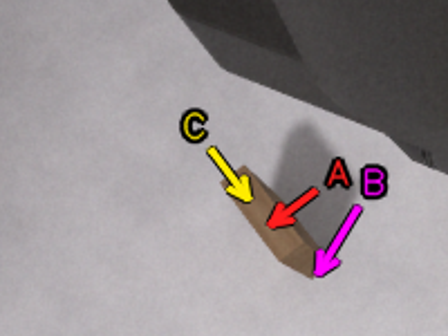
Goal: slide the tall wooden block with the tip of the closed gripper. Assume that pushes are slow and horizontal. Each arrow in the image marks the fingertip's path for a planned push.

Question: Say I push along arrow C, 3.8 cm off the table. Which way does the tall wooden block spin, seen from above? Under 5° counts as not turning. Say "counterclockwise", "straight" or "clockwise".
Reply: straight
